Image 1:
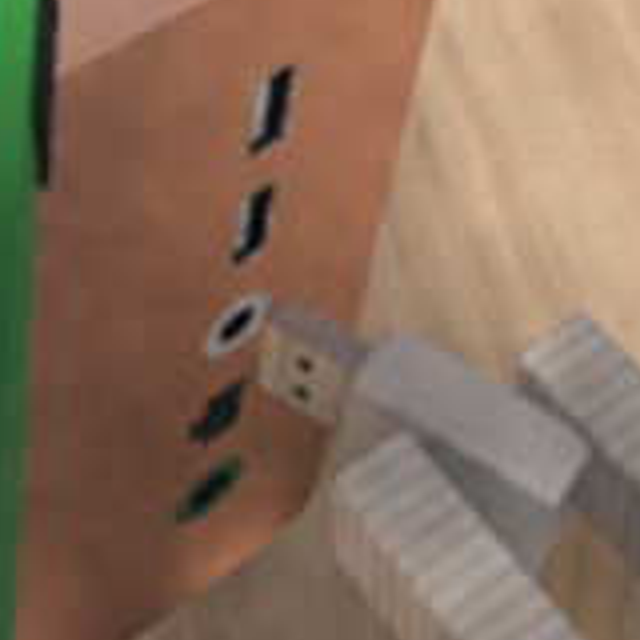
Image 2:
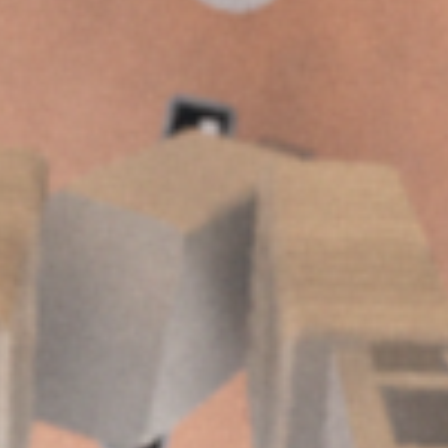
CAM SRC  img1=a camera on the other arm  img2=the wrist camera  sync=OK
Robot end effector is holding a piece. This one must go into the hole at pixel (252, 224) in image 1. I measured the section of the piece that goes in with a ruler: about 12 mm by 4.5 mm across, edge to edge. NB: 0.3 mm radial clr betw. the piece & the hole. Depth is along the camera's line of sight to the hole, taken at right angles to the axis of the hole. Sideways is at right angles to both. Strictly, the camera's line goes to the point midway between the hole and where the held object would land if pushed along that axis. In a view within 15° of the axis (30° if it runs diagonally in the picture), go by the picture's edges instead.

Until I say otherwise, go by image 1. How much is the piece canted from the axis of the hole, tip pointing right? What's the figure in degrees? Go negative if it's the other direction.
-15
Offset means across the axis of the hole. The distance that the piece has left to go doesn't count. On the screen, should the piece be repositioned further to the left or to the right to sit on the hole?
It should be repositioned further to the right.
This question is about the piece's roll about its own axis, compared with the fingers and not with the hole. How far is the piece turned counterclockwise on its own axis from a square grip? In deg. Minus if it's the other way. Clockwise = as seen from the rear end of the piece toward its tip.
-9
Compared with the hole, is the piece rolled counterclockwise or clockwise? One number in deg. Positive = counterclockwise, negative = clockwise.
0
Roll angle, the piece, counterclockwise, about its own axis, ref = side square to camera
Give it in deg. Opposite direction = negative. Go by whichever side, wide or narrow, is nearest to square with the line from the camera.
-33
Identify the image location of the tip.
(270, 339)
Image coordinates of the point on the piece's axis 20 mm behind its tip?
(427, 431)
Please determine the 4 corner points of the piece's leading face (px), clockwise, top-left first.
(286, 293), (277, 358), (256, 384), (263, 320)
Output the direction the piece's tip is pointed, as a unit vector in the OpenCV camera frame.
[-0.82, -0.42, 0.40]
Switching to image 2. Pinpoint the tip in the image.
(276, 213)
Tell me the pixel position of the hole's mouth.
(189, 174)
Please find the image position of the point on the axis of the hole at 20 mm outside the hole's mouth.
(166, 224)
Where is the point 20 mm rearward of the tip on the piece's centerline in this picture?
(187, 266)
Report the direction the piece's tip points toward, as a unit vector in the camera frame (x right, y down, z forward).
[0.32, -0.19, 0.93]
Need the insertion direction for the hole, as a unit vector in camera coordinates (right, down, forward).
[0.05, -0.21, 0.98]
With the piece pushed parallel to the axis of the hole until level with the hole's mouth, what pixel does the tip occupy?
(282, 182)
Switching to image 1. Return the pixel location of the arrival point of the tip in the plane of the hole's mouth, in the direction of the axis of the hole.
(198, 264)
